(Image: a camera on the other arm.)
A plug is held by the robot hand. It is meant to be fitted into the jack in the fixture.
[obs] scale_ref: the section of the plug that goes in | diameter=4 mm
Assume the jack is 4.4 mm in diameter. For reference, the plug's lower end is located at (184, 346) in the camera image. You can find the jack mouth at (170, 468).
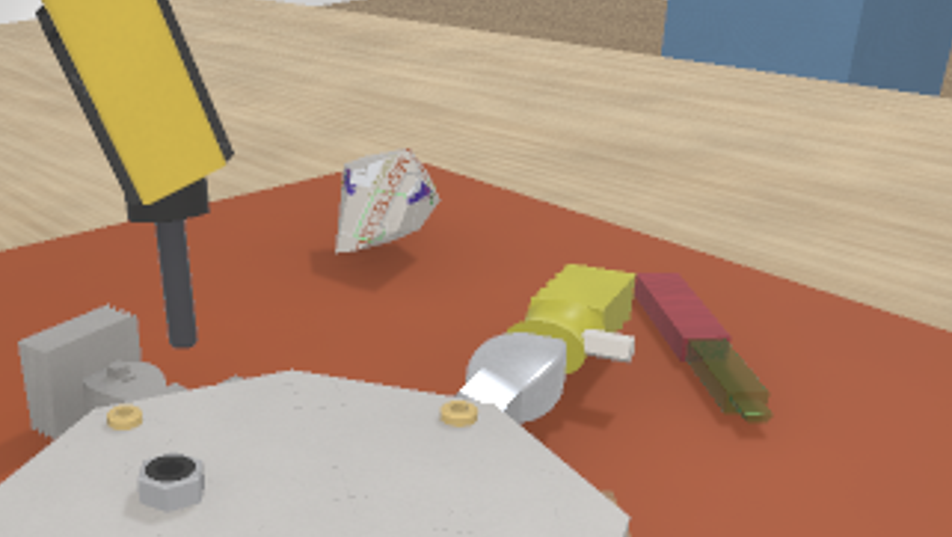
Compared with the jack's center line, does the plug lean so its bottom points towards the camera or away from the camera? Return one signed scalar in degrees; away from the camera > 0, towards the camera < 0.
-10.3
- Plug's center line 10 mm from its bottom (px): (175, 275)
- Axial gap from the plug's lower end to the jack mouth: 20 mm
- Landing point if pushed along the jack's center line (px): (194, 471)
